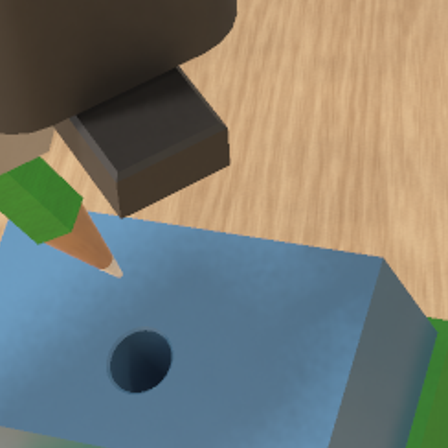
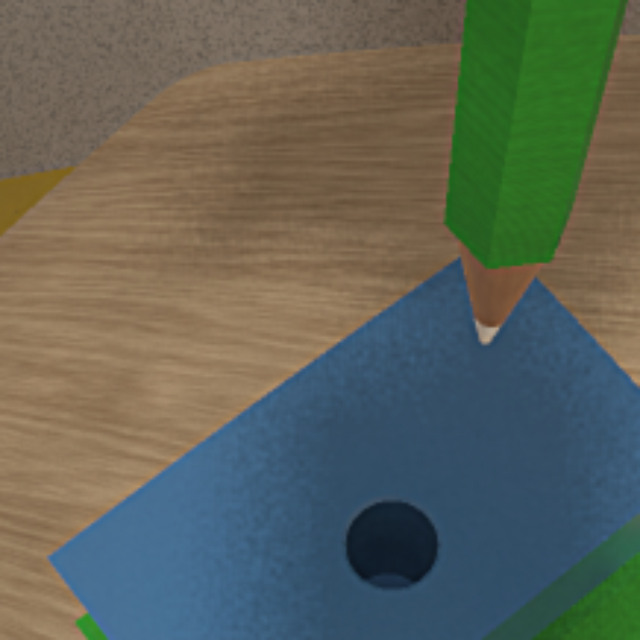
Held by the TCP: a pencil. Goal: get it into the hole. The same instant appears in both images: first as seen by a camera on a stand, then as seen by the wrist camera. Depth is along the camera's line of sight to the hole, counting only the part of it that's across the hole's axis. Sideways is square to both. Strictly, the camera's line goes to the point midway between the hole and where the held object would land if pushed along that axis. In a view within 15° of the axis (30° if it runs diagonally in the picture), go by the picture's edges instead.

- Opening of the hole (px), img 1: (139, 360)
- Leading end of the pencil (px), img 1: (119, 274)
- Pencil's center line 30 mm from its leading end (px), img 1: (20, 183)
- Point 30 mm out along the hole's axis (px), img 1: (57, 283)
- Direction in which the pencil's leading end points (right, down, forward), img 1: [0.30, 0.39, 0.87]
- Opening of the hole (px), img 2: (392, 543)
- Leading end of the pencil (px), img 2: (485, 338)
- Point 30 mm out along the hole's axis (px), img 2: (397, 440)
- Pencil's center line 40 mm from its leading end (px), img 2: (535, 70)
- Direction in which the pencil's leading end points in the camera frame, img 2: [0.00, 0.23, 0.97]
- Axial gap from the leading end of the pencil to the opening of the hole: 34 mm
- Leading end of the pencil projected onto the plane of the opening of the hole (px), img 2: (461, 472)
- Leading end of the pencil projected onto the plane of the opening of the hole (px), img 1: (207, 362)
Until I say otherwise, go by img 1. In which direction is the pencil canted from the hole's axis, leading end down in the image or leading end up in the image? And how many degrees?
Up, 1.3°
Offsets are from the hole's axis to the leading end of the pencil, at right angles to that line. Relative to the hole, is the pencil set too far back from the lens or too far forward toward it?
Too far forward toward the lens, 9 mm.
